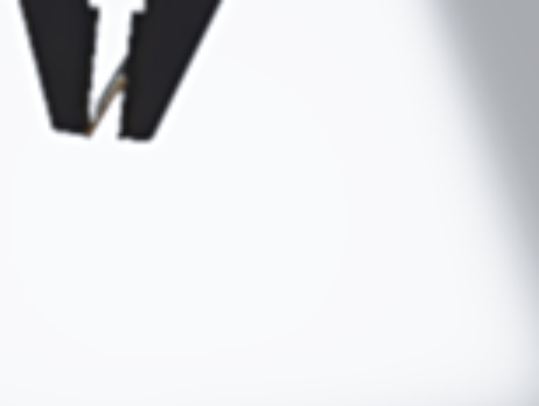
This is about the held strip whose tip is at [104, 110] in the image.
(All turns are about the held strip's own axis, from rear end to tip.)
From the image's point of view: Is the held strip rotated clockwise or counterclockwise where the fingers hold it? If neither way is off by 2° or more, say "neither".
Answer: clockwise
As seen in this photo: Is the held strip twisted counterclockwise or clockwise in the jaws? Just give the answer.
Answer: clockwise
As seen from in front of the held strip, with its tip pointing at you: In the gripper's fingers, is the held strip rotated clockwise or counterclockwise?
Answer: clockwise
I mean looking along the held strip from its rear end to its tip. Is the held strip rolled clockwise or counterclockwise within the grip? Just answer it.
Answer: counterclockwise
